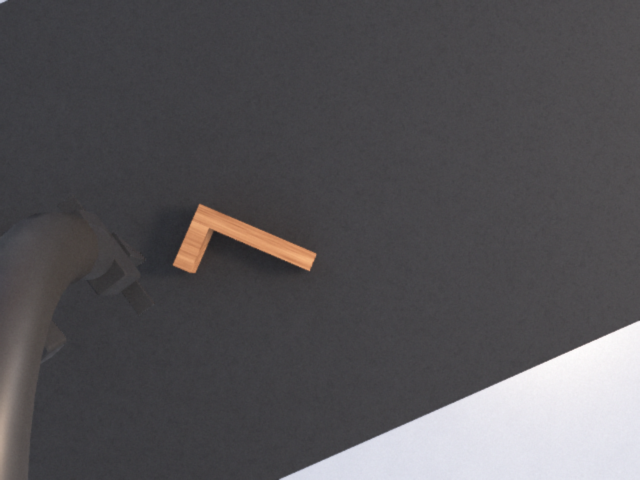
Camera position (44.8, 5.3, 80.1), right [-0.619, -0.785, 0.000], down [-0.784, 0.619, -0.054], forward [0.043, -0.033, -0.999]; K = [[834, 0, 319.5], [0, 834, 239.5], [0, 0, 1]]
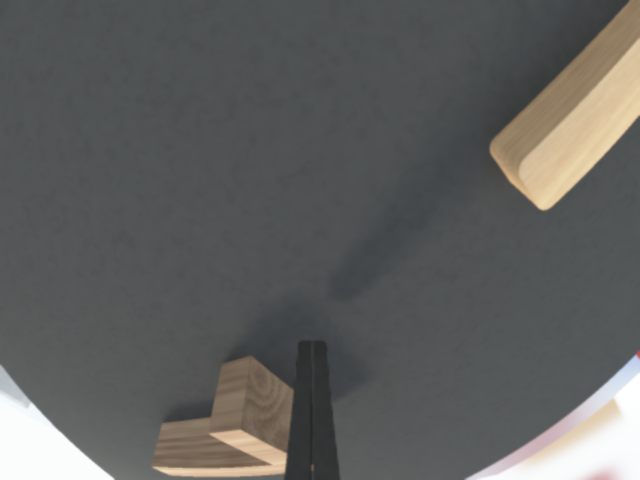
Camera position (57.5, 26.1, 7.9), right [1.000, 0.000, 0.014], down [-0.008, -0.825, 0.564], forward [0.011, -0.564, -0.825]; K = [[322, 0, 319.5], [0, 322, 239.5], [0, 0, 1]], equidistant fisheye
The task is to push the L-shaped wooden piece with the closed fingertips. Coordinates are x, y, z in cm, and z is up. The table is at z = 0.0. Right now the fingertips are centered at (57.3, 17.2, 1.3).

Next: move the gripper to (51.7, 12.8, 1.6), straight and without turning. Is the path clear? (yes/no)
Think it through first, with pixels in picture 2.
Path of the gripper's tip: (312, 347) to (191, 402)
Height above the table: 1.3 cm to 1.6 cm
After 3.0 cm, a finger hits the L-shaped wooden piece at (240, 429).
Answer: no
